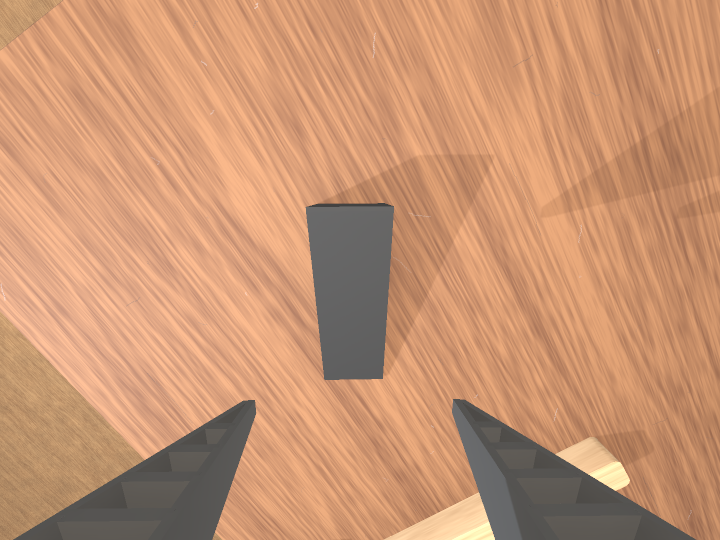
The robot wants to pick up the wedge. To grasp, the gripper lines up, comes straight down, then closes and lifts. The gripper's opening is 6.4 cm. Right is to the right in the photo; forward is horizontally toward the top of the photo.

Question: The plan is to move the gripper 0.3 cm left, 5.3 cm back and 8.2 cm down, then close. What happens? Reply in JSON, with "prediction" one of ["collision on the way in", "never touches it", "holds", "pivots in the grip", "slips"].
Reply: {"prediction": "never touches it"}

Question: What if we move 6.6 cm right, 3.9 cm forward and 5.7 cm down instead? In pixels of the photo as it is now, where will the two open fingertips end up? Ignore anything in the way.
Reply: (424, 253) and (556, 254)

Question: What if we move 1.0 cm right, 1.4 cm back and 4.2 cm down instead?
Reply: (307, 370) and (442, 369)
